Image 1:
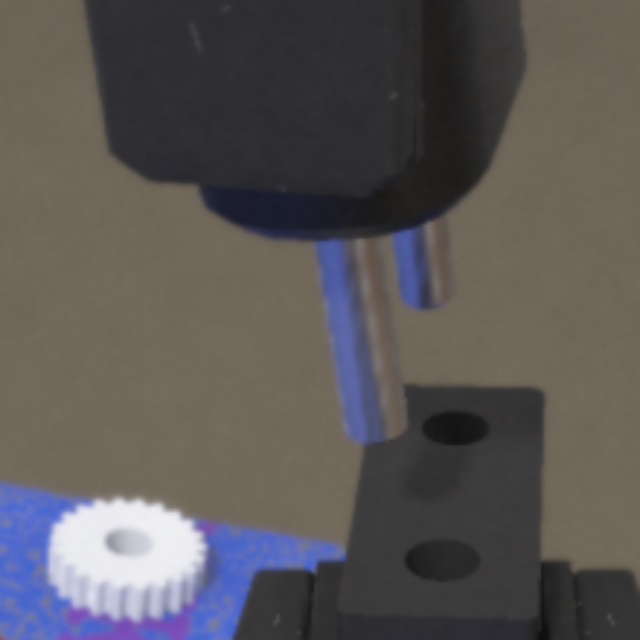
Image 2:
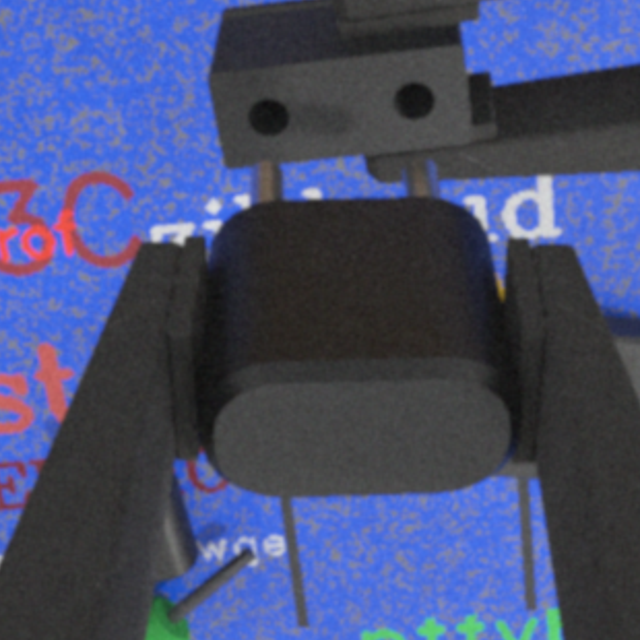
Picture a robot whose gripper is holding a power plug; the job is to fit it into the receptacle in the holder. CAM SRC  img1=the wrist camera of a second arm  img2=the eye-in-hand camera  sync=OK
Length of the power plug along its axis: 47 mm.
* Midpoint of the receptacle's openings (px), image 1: (449, 490)
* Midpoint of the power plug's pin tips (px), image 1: (404, 362)
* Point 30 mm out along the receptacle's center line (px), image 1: (449, 111)
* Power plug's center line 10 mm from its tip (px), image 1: (386, 238)
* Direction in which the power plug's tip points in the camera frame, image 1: [0.11, 0.80, 0.59]
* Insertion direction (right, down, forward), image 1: [0.00, 0.83, 0.56]
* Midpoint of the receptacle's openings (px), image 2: (341, 109)
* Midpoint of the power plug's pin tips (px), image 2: (343, 172)
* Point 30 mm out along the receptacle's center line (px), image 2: (337, 228)
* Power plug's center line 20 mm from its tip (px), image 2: (350, 272)
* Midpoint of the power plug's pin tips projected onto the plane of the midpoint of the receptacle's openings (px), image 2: (344, 131)
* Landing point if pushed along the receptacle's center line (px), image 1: (406, 489)
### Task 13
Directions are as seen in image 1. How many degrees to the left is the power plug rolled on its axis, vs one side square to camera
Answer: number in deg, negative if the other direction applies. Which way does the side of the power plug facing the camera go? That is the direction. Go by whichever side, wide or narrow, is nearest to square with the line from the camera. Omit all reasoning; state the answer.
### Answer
15
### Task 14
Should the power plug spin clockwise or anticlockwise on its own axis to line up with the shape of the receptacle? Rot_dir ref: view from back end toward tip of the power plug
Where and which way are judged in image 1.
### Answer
Anticlockwise
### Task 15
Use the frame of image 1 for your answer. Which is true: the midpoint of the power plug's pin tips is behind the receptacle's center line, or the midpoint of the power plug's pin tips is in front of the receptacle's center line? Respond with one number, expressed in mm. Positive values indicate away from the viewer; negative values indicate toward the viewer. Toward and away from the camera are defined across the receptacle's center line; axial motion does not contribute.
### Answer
0
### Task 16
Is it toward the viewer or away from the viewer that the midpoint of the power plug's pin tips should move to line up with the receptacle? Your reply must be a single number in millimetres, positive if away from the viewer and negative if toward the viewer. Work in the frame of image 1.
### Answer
0
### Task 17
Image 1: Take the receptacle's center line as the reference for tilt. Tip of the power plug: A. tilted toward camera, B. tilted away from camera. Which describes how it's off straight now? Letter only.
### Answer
B
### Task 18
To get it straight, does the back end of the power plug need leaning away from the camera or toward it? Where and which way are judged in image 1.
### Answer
Away from the camera
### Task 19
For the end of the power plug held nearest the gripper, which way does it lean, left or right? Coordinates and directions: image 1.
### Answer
left
